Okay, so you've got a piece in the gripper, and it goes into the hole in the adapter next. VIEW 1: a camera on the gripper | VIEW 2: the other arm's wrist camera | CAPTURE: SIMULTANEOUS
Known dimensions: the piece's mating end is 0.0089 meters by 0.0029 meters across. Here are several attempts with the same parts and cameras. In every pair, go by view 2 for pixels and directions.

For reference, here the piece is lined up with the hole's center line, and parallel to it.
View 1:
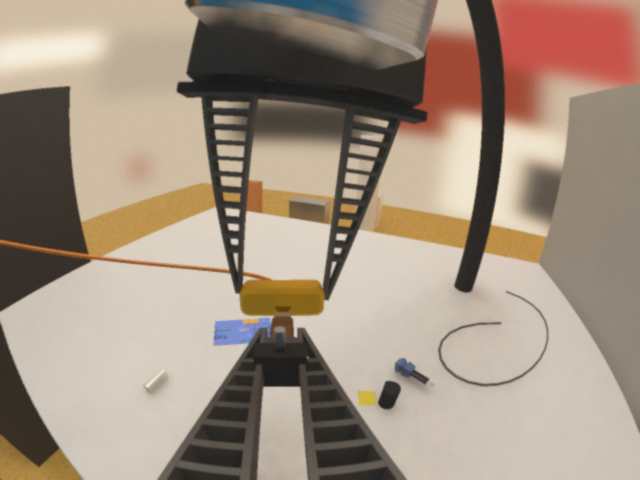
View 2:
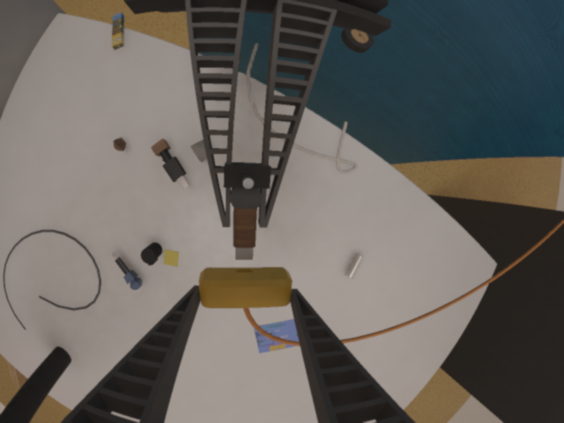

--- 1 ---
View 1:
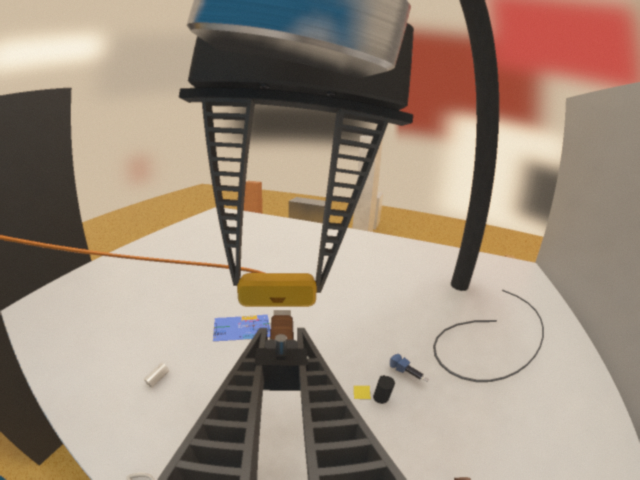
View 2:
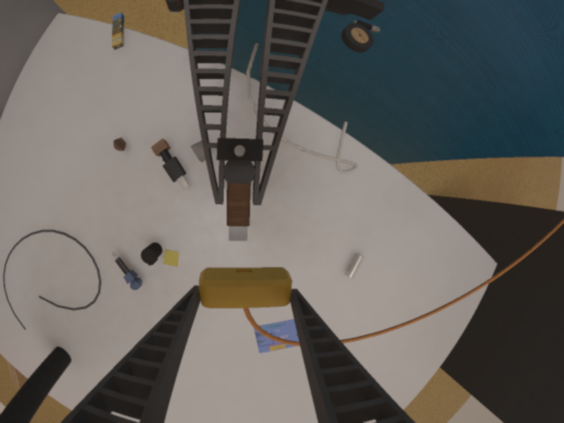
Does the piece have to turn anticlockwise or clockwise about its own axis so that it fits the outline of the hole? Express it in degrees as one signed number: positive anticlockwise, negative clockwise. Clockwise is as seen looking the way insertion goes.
2
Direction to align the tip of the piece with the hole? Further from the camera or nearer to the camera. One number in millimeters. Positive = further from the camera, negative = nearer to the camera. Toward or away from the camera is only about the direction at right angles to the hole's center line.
1.6
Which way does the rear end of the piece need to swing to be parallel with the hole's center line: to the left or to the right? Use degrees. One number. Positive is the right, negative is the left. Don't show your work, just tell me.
1
